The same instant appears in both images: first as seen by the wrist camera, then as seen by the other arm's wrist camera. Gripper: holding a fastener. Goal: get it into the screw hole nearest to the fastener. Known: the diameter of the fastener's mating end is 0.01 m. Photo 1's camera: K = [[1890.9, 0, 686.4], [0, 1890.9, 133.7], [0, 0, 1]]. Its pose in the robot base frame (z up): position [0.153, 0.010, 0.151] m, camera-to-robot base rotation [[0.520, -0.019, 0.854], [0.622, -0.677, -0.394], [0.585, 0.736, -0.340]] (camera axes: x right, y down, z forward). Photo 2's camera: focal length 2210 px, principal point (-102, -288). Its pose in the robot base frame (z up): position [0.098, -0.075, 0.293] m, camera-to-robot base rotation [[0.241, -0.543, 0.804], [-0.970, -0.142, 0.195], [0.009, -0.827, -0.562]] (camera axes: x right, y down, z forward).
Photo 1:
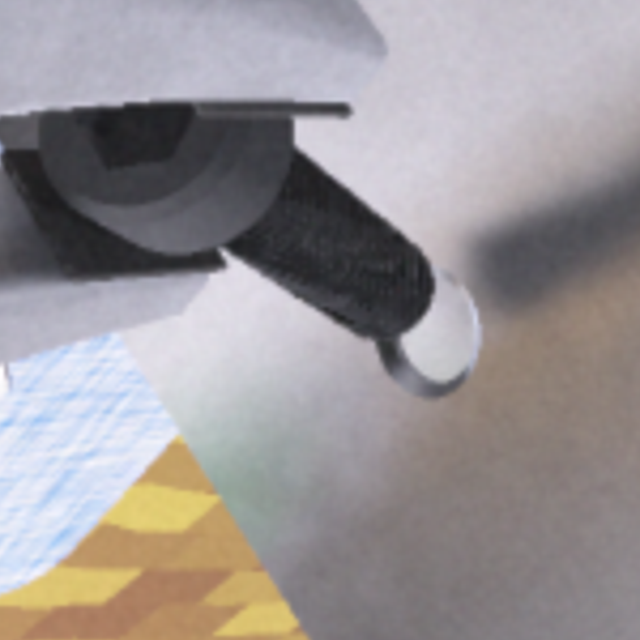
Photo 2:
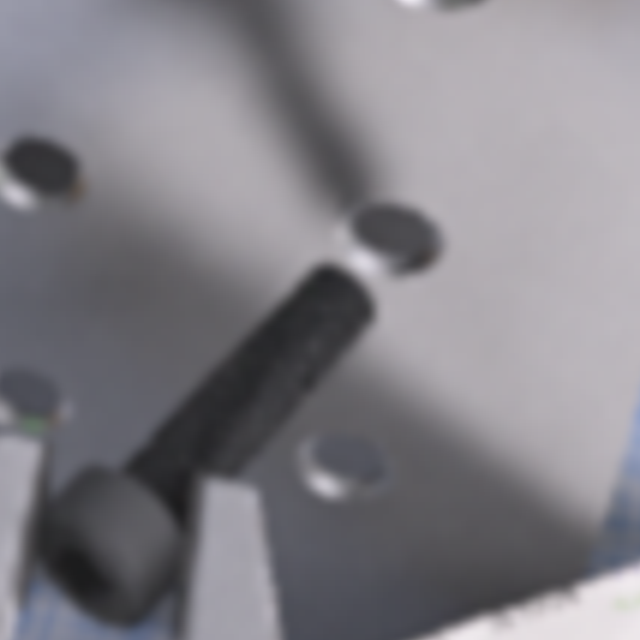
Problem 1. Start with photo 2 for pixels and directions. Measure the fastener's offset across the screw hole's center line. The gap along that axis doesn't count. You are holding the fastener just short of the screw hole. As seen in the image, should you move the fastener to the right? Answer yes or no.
Yes

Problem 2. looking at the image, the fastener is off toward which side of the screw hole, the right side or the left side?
the left side

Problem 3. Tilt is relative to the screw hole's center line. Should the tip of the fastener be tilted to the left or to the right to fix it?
The tip should be tilted to the left.

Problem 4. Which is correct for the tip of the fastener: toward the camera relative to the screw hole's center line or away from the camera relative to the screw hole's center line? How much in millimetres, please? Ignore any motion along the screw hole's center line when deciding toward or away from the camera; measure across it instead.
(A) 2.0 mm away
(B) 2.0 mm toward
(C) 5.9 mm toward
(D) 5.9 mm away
A

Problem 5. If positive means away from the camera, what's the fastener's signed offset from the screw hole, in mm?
+2.0 mm

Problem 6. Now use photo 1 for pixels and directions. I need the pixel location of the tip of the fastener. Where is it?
(386, 289)

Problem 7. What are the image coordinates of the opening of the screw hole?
(425, 331)

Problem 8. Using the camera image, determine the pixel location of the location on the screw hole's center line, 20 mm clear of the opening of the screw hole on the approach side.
(279, 356)

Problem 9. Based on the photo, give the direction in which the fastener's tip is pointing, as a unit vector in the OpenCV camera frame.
[0.18, 0.31, 0.93]

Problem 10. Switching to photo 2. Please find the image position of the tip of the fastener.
(344, 293)

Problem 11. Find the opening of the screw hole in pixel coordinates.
(390, 239)

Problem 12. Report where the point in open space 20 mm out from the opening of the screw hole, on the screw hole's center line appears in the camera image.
(379, 367)

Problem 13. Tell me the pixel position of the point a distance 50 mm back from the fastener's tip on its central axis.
(88, 568)

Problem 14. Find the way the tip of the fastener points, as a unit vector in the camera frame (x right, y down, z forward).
[0.67, -0.43, 0.61]

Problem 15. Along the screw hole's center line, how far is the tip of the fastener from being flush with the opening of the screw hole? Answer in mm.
8.0 mm

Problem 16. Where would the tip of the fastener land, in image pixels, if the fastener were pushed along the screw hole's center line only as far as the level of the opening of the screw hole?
(349, 245)

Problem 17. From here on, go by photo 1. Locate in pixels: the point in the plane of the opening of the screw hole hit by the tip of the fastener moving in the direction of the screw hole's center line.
(440, 282)
